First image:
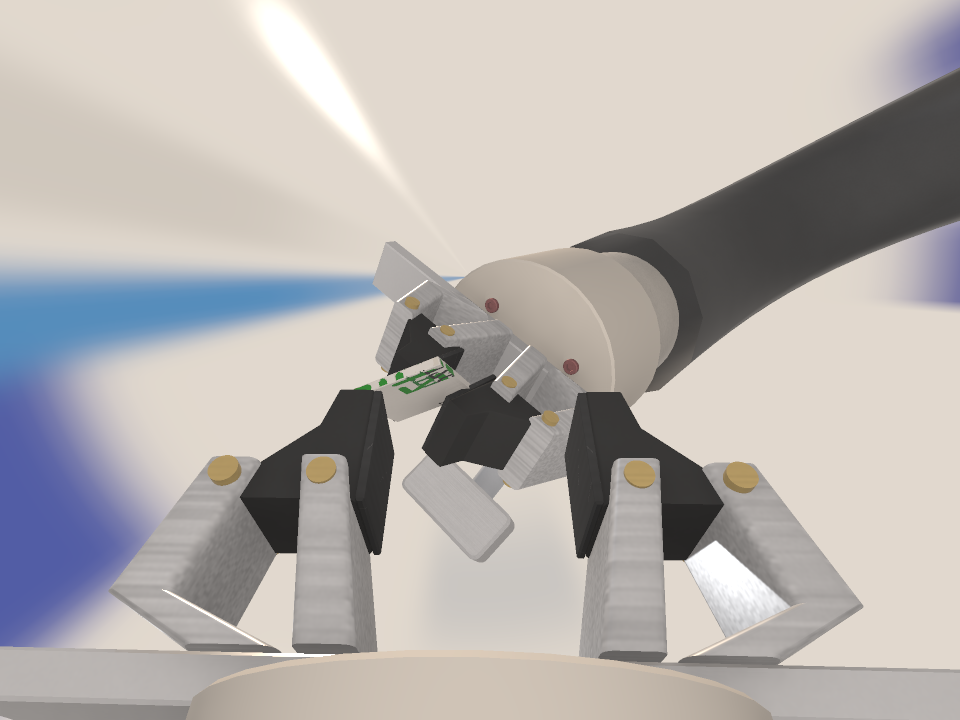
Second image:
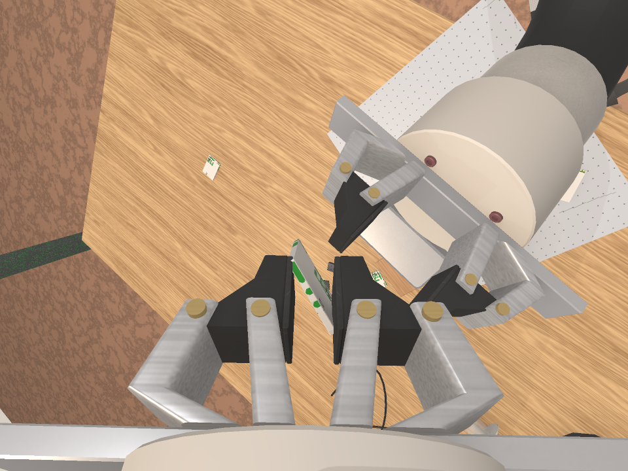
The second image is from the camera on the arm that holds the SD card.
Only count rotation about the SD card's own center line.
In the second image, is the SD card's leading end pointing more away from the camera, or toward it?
away
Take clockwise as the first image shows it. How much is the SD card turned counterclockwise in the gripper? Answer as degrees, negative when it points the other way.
-30
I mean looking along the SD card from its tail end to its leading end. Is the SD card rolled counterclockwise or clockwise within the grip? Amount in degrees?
30 degrees counterclockwise
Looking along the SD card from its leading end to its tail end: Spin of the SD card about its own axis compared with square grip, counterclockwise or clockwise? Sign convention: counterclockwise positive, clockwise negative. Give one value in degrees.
-30
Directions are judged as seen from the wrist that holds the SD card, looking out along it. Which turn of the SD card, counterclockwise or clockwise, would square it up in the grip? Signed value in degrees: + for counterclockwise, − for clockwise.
-30
